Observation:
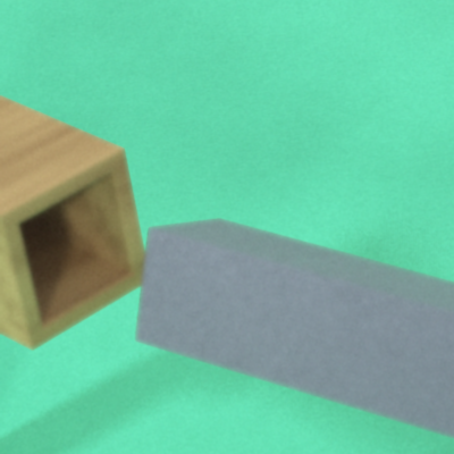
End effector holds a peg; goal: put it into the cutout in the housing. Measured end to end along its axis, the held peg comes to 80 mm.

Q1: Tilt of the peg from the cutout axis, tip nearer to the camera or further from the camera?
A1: Nearer

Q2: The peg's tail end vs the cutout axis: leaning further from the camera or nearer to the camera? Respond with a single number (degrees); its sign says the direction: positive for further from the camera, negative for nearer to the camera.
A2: 8

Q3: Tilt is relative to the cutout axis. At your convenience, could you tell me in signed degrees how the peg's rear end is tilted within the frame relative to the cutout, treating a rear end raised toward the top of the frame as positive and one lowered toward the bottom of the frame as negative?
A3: +7°

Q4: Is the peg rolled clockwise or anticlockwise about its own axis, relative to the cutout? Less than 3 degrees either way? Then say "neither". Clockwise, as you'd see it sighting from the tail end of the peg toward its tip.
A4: Clockwise

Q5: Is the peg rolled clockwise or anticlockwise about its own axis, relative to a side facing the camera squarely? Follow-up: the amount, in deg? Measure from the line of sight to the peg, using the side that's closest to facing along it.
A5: Anticlockwise, 15 degrees

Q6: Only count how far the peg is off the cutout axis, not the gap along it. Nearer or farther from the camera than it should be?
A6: farther

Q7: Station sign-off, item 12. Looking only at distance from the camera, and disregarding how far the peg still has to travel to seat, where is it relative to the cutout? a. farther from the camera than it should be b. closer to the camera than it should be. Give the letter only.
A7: a

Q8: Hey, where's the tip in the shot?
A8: (174, 277)

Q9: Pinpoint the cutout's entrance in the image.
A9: (78, 249)

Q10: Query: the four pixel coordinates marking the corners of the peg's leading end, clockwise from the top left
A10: (145, 226), (215, 217), (201, 326), (132, 339)

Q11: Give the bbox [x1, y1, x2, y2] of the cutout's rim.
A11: [20, 173, 133, 325]

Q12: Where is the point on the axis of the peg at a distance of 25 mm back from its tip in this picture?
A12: (424, 349)

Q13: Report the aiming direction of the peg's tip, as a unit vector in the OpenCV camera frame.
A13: [-0.87, -0.26, 0.42]

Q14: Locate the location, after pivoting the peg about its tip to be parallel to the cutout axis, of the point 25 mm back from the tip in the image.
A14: (386, 376)

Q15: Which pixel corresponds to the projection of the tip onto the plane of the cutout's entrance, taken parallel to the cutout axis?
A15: (113, 249)
